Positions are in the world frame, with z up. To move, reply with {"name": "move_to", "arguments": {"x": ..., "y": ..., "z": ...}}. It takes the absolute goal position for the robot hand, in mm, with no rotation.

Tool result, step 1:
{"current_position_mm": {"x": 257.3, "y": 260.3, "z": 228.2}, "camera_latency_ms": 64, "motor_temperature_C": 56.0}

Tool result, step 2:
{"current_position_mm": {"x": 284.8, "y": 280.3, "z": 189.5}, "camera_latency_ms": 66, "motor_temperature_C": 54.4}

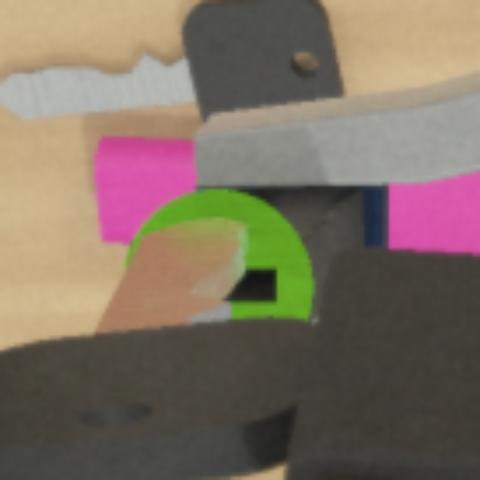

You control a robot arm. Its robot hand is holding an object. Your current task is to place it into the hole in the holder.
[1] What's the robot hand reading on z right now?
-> 189.5 mm

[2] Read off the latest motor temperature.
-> 54.4 C

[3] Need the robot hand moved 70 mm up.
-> {"name": "move_to", "arguments": {"x": 284.8, "y": 280.3, "z": 259.5}}
